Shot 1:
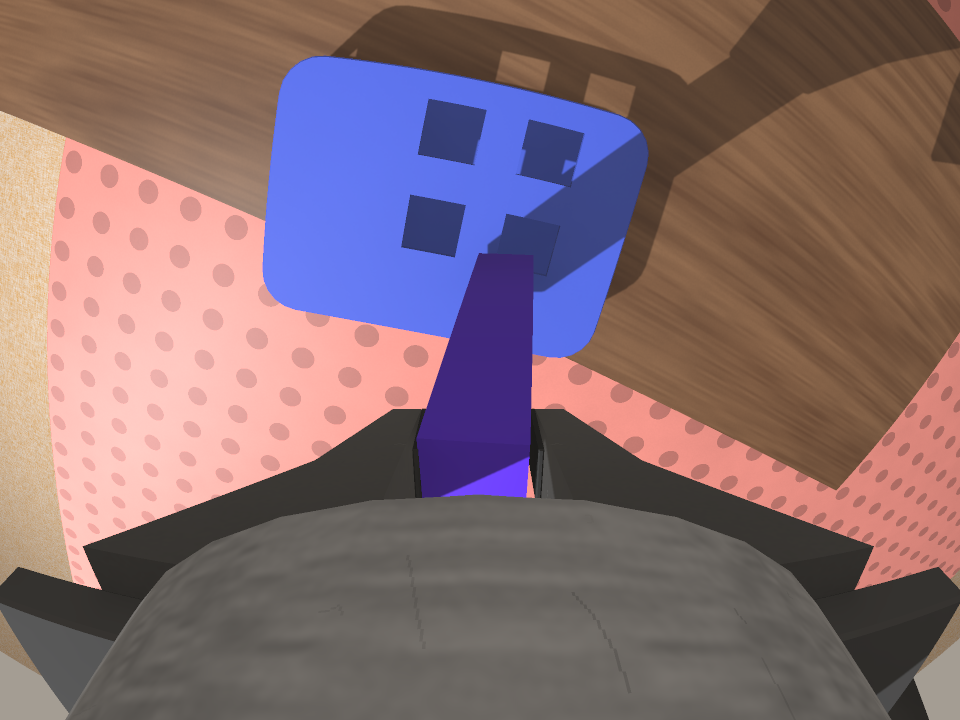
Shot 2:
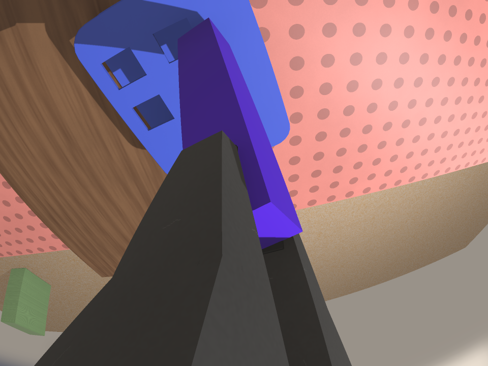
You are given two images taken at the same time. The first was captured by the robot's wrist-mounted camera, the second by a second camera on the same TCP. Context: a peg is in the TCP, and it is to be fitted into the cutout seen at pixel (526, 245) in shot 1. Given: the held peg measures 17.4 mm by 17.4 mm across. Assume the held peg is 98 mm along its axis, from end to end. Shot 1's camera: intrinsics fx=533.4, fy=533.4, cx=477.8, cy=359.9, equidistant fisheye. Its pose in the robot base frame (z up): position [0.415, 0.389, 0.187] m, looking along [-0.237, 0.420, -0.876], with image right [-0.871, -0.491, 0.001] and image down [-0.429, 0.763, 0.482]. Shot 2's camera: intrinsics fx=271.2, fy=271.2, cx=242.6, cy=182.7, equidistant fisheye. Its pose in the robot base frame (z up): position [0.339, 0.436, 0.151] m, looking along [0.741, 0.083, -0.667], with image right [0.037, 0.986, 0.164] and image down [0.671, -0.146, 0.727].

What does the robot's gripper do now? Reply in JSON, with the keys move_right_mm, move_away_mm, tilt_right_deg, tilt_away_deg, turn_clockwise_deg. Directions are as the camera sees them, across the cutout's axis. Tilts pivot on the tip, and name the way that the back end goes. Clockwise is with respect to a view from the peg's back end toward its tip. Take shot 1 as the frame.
{"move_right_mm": 9.1, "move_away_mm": -8.6, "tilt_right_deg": 5, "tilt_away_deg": 2, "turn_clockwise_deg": 12}
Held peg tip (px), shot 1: (505, 279)
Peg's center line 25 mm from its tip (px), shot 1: (501, 309)
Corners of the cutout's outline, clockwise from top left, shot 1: (506, 213), (560, 225), (546, 276), (493, 265)
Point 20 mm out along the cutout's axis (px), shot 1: (532, 265)
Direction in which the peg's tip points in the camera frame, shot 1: [0.10, -0.47, 0.88]
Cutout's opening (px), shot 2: (177, 41)
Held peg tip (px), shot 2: (203, 41)
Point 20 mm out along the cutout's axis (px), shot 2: (175, 54)
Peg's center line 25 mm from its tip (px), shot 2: (209, 64)
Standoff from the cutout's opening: 0.41 cm
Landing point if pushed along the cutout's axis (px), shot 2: (203, 39)
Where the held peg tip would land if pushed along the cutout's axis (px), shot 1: (505, 275)

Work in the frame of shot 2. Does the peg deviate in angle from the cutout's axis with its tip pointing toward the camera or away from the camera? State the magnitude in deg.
Toward, 5.0 degrees

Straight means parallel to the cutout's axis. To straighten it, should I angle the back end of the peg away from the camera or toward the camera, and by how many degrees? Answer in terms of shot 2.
Toward the camera, 5.0 degrees
